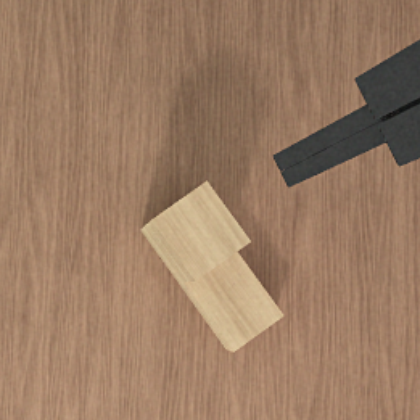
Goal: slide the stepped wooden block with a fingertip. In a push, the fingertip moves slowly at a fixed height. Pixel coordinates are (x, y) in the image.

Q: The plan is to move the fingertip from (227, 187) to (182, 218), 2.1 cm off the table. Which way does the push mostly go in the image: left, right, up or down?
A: left

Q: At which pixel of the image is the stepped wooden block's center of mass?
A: (203, 254)

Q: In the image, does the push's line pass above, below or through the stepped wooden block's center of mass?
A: Above it

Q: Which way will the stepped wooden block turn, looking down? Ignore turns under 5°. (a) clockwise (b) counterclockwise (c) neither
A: b
